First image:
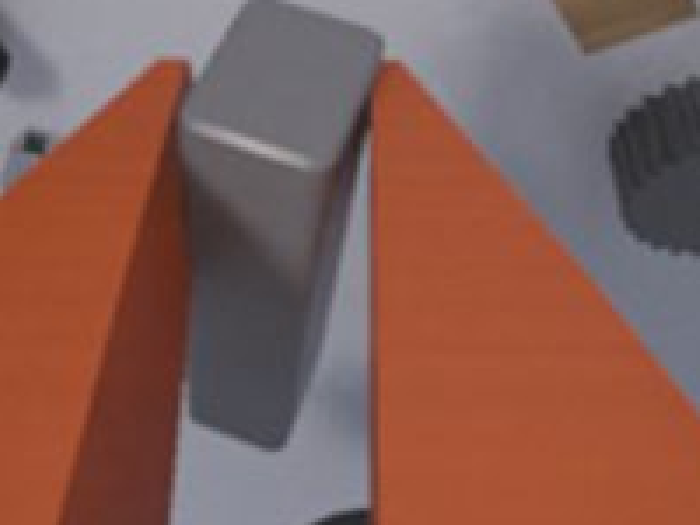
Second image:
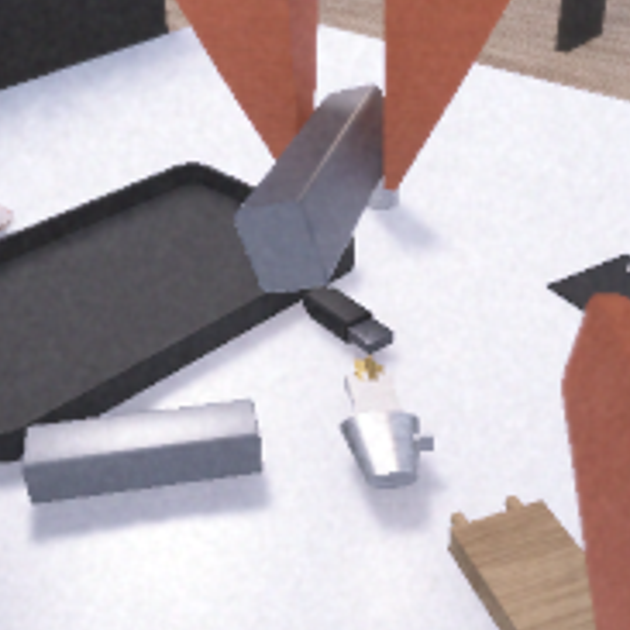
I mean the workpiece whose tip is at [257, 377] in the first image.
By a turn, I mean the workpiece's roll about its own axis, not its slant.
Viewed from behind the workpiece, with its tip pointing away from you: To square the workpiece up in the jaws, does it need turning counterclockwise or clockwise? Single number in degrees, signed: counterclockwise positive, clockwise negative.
18
